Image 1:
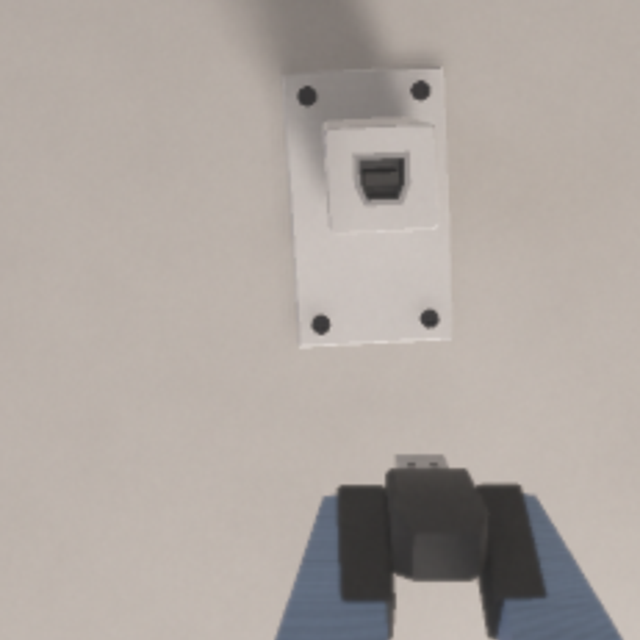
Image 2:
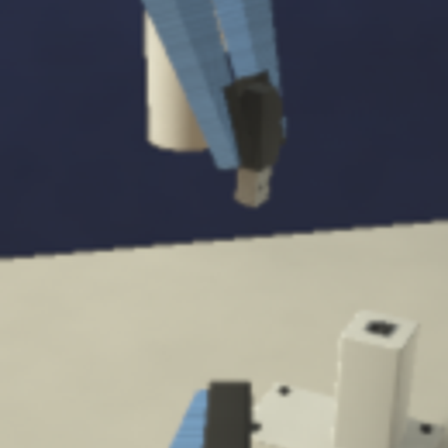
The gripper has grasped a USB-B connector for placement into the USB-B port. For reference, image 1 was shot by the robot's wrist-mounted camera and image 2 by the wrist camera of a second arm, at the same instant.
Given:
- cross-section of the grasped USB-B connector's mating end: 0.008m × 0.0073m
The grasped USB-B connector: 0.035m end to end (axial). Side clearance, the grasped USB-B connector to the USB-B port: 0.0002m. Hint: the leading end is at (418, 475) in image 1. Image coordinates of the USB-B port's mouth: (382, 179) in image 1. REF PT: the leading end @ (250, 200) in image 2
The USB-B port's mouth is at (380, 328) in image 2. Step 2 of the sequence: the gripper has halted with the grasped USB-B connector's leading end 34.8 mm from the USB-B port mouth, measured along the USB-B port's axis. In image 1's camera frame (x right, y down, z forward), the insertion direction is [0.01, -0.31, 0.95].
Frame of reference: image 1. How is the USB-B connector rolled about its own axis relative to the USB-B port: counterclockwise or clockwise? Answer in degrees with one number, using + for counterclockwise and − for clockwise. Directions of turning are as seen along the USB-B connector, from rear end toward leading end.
-3
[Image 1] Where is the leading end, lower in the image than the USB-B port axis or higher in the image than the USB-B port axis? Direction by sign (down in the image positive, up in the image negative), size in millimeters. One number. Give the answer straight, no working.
44.8
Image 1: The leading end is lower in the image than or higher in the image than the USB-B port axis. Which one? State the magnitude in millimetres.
lower, 44.8 mm
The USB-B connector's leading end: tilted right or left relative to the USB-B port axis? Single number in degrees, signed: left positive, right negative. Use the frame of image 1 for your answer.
0
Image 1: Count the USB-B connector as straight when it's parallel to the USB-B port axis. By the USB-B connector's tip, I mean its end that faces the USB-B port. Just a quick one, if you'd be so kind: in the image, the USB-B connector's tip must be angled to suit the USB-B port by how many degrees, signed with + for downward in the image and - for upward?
-4°
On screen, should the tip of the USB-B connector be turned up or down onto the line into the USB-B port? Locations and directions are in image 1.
up
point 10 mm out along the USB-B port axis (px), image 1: (385, 184)
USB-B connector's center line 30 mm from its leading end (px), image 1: (440, 542)
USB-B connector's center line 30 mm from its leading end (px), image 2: (259, 105)
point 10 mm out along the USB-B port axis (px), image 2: (383, 299)
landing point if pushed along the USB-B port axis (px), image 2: (248, 300)
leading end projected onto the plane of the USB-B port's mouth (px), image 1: (401, 409)
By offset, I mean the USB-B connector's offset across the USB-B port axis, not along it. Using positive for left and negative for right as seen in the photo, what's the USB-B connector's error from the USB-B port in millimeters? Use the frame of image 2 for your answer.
+42.9 mm
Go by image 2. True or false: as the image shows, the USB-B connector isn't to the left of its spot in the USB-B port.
False
